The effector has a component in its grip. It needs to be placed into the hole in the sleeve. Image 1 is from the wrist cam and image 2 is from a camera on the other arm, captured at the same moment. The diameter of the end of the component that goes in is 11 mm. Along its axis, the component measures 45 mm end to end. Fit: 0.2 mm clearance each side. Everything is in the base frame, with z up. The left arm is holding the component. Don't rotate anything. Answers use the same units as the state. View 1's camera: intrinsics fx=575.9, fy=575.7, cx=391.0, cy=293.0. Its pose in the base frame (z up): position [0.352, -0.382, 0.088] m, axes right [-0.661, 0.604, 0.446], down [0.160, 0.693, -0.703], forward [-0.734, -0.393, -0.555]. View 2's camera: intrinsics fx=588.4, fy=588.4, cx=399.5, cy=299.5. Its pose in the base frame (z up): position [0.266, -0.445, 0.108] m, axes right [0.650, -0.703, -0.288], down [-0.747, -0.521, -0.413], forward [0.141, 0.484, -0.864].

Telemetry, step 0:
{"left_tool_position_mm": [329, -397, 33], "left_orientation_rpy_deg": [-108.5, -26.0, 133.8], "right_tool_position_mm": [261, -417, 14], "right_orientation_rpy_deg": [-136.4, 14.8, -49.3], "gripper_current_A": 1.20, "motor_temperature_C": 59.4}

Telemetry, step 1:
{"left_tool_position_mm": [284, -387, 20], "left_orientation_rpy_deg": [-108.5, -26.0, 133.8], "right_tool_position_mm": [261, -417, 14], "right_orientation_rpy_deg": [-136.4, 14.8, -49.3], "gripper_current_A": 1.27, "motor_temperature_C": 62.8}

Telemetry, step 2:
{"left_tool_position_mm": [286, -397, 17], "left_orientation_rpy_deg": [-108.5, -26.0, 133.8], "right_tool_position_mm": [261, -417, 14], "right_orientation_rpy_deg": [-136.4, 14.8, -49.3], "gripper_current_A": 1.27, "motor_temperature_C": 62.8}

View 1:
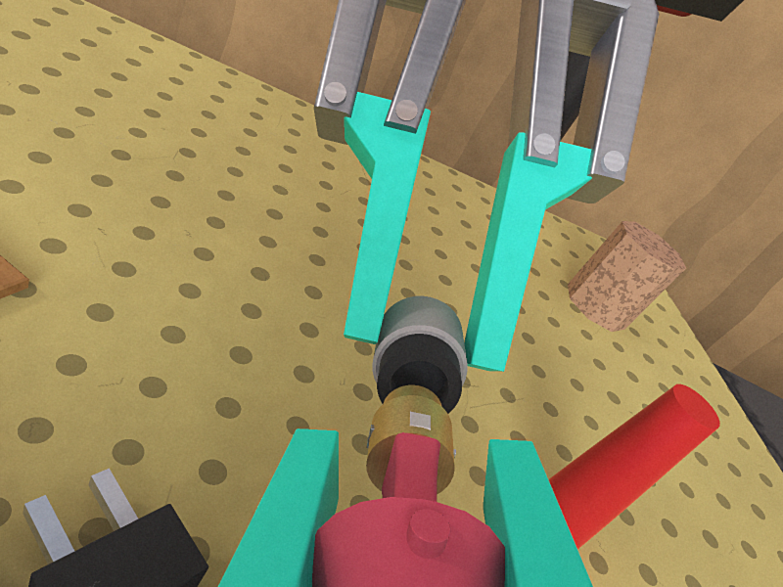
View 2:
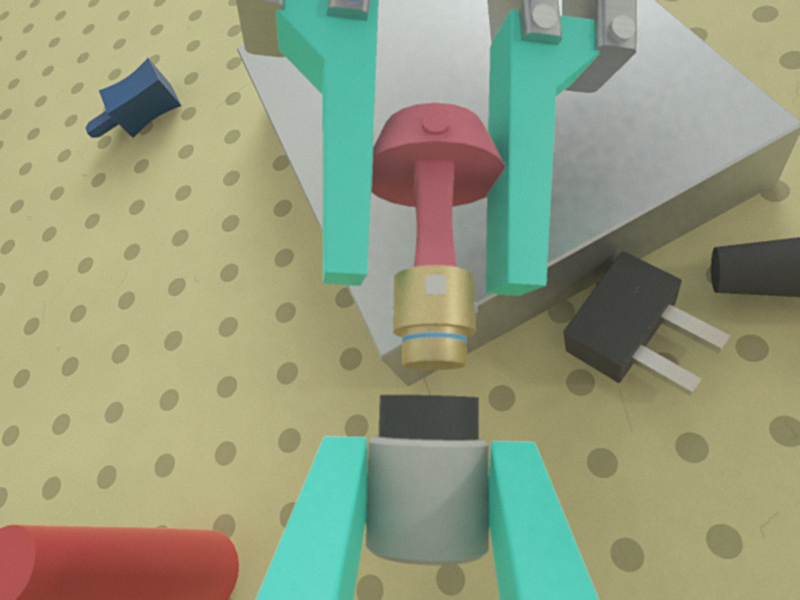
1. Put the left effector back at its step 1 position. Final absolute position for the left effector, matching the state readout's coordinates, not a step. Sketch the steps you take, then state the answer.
Now at [286, -397, 17]
Move by [-2, 10, 3]
x: 286 - 2 = 284
y: -397 + 10 = -387
z: 17 + 3 = 20
Final answer: [284, -387, 20]
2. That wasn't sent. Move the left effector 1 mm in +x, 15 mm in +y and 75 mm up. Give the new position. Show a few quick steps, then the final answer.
Now at [286, -397, 17]
Move by [1, 15, 75]
x: 286 + 1 = 287
y: -397 + 15 = -382
z: 17 + 75 = 92
Final answer: [287, -382, 92]
